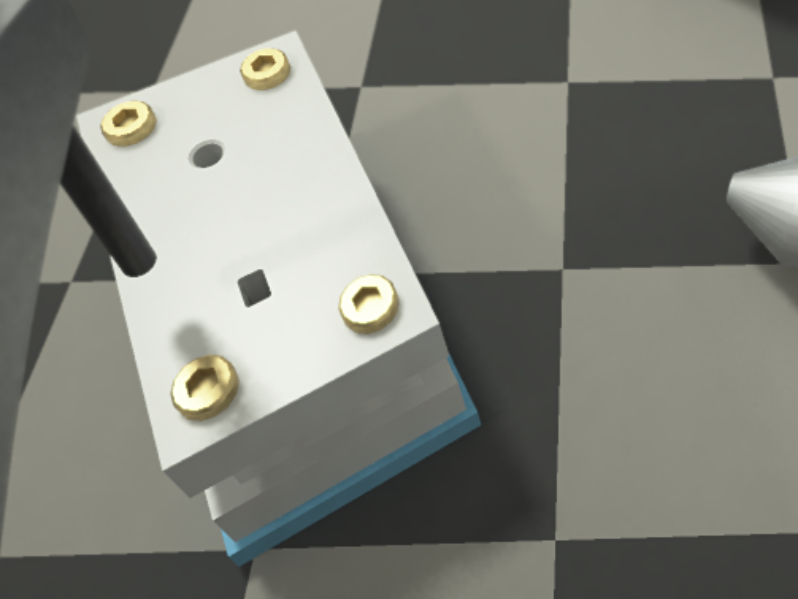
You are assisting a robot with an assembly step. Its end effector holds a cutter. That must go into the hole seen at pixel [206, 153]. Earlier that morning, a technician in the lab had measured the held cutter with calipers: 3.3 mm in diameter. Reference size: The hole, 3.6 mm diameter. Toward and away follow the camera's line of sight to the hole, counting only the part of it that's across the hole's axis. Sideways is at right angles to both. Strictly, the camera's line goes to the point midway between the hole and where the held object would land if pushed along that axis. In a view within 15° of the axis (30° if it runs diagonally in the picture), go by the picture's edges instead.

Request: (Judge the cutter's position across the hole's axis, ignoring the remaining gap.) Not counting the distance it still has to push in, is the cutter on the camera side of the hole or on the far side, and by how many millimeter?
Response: On the camera side, 16.1 mm.
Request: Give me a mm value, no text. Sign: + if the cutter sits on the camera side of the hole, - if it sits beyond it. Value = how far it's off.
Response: 16.1
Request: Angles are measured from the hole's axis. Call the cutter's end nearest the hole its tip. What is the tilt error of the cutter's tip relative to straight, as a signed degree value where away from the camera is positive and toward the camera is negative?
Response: +2°
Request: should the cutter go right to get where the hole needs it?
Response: yes
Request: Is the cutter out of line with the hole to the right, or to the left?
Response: left
